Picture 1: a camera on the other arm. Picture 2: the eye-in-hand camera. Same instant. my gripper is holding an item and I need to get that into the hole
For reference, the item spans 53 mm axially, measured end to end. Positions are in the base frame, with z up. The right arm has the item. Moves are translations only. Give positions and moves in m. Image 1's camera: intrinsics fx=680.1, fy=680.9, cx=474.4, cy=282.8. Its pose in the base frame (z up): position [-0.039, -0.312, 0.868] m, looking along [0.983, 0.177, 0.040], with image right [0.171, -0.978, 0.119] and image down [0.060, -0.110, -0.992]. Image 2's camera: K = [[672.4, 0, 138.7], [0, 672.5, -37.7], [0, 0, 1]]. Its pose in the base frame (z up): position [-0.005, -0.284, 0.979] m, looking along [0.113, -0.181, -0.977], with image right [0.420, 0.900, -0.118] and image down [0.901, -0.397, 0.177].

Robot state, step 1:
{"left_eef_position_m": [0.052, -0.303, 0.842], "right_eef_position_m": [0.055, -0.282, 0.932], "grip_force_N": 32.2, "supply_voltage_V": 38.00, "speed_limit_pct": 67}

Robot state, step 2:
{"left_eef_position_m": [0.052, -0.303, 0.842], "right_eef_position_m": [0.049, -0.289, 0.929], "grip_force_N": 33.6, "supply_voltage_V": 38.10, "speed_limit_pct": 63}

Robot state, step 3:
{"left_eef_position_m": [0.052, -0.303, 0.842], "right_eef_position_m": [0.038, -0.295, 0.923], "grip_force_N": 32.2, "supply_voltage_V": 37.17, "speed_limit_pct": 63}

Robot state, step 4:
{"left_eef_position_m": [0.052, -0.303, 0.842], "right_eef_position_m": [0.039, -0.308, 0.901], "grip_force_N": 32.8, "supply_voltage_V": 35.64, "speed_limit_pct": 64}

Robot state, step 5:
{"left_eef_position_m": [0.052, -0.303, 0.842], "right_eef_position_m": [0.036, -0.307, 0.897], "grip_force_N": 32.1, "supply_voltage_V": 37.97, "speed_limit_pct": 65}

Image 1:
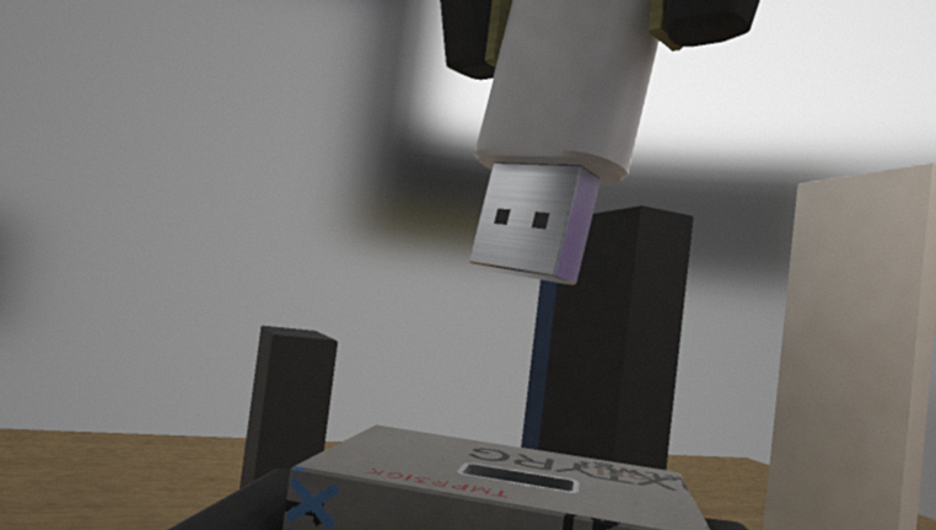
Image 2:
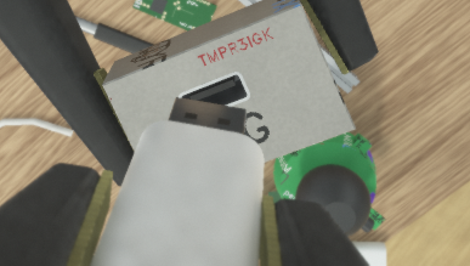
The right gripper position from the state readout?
[0.036, -0.307, 0.897]

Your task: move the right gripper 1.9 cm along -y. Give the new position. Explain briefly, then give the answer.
Now at [0.036, -0.307, 0.897]
Move by [0.000, -0.019, 0.000]
x: 0.036 + 0.000 = 0.036
y: -0.307 - 0.019 = -0.326
z: 0.897 + 0.000 = 0.897
Final answer: [0.036, -0.326, 0.897]

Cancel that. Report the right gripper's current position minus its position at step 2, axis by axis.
[-0.013, -0.018, -0.032]

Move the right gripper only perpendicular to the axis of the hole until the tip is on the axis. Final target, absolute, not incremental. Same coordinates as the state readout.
[0.041, -0.309, 0.897]

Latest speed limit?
65%
